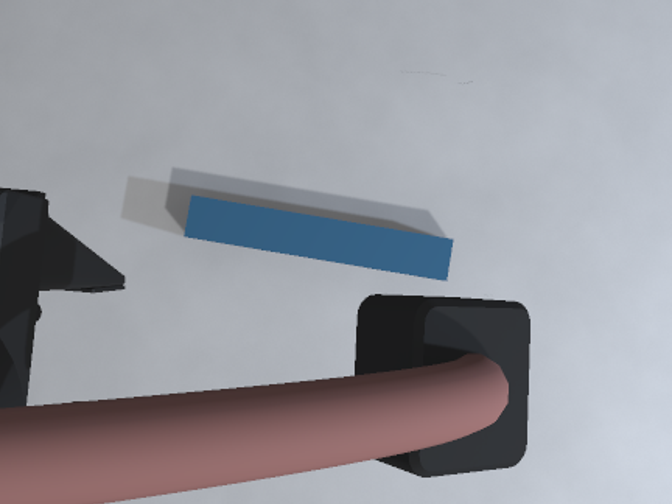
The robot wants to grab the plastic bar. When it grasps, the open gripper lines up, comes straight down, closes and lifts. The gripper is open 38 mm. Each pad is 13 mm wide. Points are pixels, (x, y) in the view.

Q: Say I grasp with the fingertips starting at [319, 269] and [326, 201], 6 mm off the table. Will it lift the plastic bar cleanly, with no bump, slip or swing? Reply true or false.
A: true
